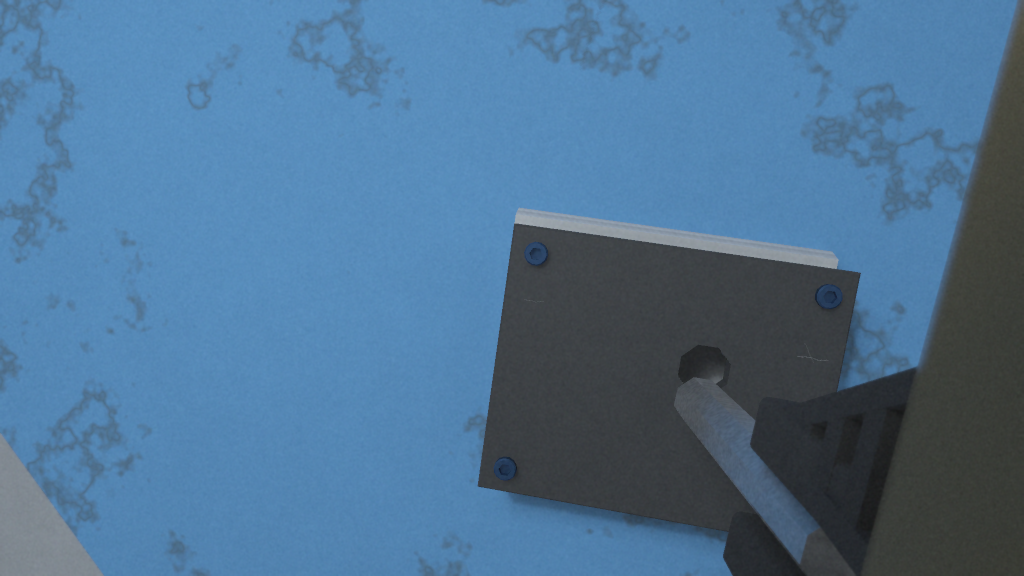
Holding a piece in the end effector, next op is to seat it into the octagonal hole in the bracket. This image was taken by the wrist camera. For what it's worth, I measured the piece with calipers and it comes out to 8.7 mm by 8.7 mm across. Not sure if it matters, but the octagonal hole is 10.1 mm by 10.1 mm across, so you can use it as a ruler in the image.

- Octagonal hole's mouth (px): (704, 370)
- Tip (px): (697, 400)
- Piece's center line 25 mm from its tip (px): (745, 452)
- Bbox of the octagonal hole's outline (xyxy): [678, 345, 730, 395]
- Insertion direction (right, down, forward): [0.11, -0.10, 0.99]
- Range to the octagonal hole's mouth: 14.4 cm
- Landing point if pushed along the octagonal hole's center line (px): (690, 388)
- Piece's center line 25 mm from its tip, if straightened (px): (723, 442)
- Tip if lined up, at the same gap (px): (712, 380)

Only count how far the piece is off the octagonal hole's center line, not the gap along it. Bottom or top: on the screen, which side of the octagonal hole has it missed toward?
bottom

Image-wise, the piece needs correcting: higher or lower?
Higher

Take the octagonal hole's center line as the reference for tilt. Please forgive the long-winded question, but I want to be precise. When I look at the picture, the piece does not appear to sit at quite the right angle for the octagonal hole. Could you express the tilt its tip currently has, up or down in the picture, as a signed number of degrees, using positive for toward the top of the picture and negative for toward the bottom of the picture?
+4°

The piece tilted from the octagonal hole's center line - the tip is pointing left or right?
Left

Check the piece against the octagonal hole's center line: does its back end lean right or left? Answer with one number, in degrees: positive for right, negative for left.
+8
